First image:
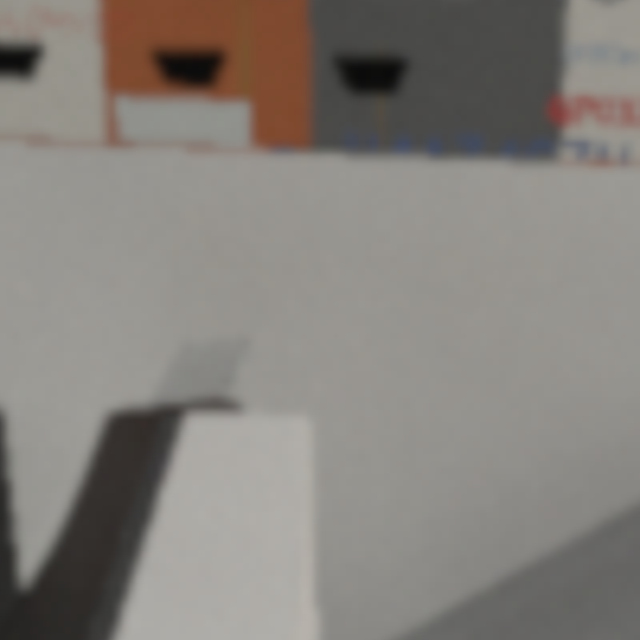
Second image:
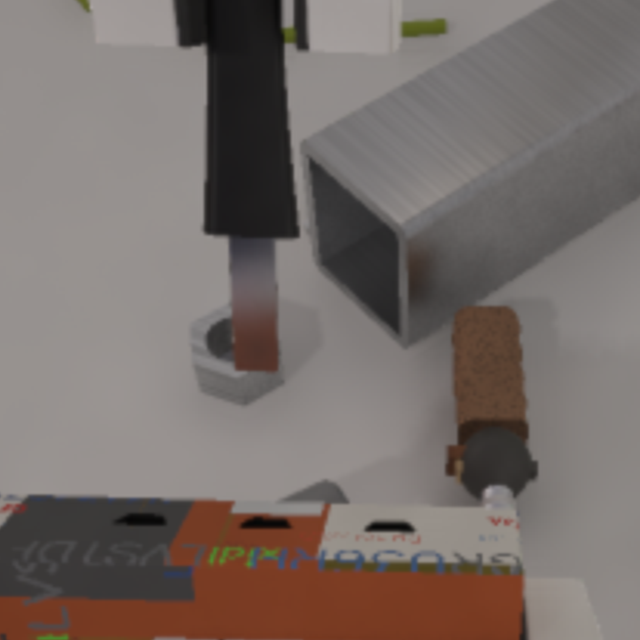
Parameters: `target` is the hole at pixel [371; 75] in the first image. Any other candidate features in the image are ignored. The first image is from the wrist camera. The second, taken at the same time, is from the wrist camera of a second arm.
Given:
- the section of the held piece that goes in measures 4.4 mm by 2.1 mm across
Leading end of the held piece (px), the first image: [218, 354]
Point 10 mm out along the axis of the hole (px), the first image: [358, 129]
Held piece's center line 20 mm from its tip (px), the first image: [149, 481]
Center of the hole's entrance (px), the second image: [142, 519]
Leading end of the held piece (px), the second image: [256, 367]
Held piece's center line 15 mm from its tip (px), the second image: [251, 206]
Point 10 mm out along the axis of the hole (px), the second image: [126, 413]
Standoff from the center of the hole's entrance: 10.0 mm
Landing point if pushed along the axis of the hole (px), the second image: [263, 463]
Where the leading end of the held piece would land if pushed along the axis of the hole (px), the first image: [238, 290]
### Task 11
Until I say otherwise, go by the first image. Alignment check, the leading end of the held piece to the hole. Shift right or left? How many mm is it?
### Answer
4.6 mm right
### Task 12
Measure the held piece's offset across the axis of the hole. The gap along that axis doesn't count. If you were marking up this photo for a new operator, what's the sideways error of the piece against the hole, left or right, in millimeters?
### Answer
Left, 4.6 mm
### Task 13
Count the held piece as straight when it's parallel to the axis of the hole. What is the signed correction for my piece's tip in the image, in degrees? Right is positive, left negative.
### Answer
-4.3°
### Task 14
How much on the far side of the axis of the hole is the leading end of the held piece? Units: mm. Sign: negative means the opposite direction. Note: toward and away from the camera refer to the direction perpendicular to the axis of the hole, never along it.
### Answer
17.0
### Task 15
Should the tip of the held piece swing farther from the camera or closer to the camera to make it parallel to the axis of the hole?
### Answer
Closer
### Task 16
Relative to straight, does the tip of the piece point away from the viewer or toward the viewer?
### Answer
away
